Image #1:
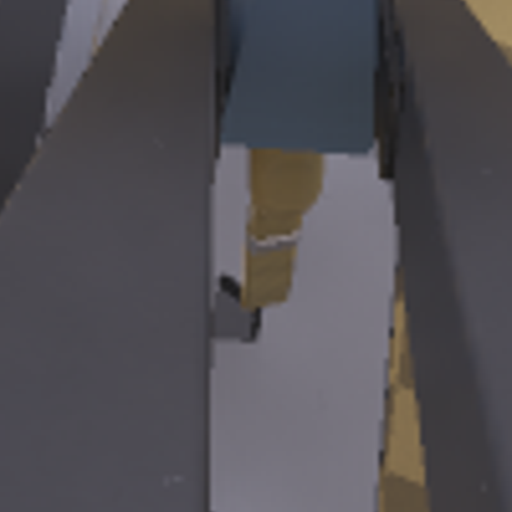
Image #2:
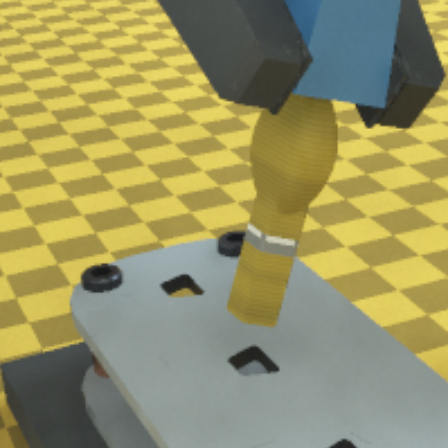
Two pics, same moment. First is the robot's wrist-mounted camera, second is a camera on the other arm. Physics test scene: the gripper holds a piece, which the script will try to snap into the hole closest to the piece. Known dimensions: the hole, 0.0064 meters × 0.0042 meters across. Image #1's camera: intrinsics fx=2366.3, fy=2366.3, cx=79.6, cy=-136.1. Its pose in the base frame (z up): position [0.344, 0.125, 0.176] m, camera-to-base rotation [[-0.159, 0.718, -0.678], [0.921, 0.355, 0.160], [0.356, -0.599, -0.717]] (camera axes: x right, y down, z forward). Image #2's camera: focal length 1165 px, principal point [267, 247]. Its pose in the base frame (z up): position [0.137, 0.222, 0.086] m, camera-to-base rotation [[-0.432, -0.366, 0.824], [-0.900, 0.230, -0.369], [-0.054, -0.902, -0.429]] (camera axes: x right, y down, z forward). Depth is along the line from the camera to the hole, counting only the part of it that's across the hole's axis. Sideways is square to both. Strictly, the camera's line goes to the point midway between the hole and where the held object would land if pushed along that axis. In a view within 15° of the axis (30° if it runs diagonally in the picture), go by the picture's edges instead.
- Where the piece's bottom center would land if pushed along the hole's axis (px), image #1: [236, 313]
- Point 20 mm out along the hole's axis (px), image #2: [239, 191]
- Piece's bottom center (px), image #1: [265, 280]
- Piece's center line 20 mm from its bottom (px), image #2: [296, 135]
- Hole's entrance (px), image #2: [251, 362]
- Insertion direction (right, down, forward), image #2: [0.05, 0.90, 0.43]
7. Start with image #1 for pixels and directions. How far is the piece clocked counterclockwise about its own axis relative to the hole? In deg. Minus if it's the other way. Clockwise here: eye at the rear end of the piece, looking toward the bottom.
5
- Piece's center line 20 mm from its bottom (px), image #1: [288, 130]
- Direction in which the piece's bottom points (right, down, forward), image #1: [-0.03, 0.68, 0.73]
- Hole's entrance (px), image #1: [237, 312]
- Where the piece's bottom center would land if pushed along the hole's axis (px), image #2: [251, 361]
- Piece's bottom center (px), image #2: [248, 315]
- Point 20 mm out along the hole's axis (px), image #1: [344, 189]
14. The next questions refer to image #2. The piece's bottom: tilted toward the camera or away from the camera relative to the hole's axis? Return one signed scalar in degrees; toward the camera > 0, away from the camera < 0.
8
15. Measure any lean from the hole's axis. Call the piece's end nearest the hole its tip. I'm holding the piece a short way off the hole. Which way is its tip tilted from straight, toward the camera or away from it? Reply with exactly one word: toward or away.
toward
